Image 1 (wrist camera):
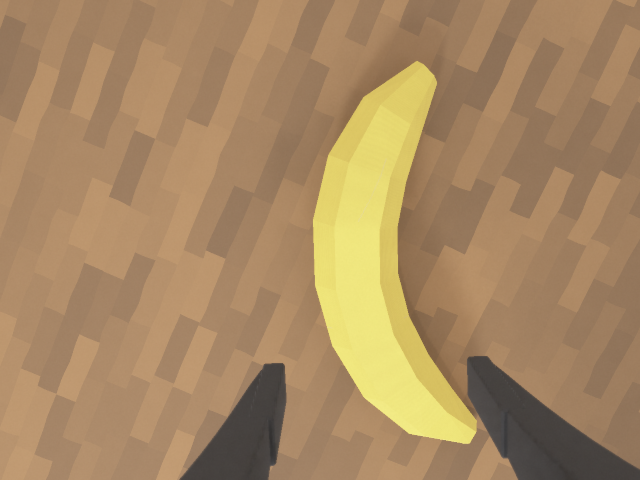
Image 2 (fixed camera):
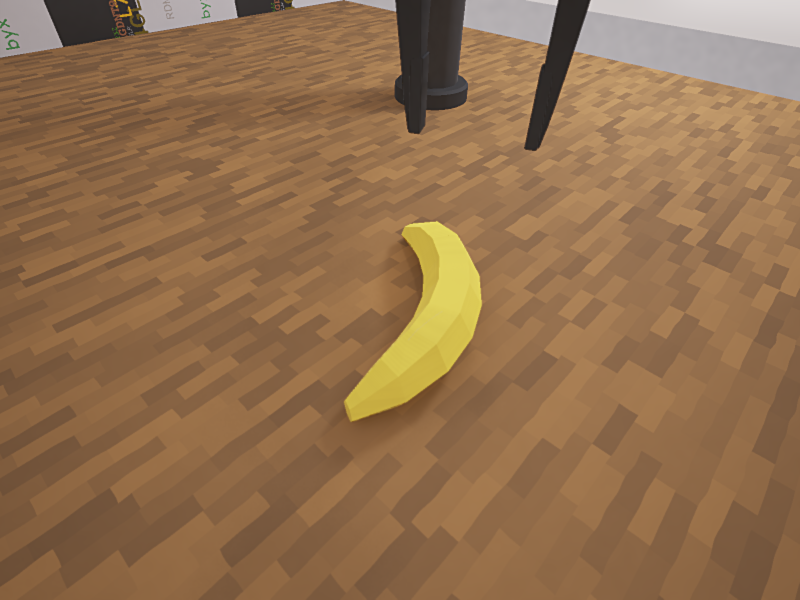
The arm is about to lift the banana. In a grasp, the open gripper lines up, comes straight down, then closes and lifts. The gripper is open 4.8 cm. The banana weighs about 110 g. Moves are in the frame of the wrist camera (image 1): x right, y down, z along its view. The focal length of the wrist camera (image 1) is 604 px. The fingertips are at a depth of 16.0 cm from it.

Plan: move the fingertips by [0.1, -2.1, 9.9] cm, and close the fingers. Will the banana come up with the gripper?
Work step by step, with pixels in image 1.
Open fingertips: [301, 278] and [413, 274]
Their height above the table: 1.2 cm
Way in: clear.
The fingers overlap it by 1.9 cm from their tips.
Width at the pads: 3.6 cm
Once gripped, the pads press on it about 5° from head-on.
Weight: about 110 g
Center of mass: [379, 275], 1.0 cm horizontally from the middle of where it's gripped
The pads can hold that.
Answer: Yes

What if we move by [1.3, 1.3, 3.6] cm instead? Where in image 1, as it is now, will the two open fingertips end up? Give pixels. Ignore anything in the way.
[331, 396] and [478, 391]

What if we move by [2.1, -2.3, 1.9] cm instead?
[360, 291] and [522, 285]

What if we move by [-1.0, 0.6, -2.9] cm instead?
[230, 440] and [452, 433]
